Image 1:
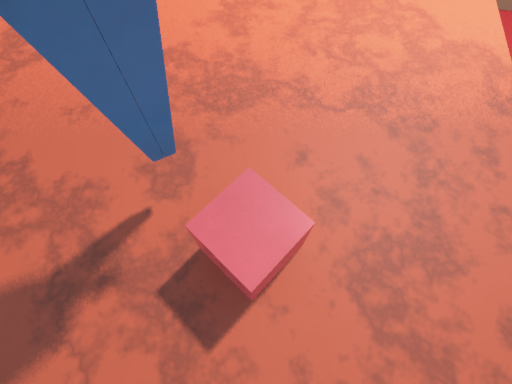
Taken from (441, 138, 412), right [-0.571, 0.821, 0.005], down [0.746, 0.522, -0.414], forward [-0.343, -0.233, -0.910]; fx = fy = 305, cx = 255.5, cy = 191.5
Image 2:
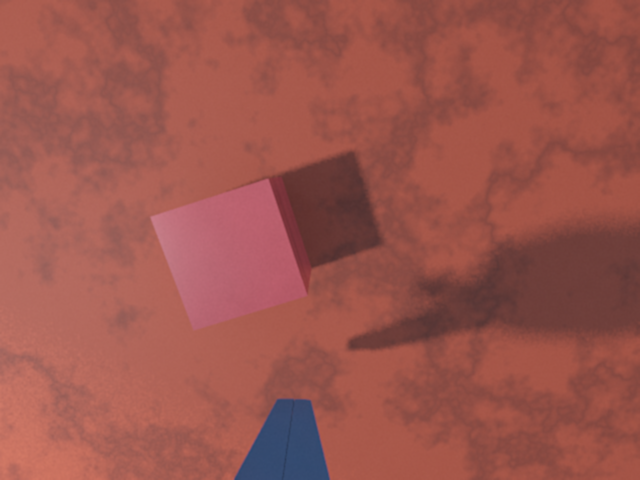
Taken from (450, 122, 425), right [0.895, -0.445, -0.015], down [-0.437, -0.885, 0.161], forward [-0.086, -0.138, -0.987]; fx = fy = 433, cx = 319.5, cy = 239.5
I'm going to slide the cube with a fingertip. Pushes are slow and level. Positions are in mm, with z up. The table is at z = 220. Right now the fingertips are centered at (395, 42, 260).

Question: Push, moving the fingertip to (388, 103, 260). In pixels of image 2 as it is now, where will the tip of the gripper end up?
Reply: (208, 282)

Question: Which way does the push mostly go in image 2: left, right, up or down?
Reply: up

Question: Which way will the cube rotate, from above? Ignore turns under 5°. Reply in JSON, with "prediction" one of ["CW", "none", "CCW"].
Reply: {"prediction": "CW"}
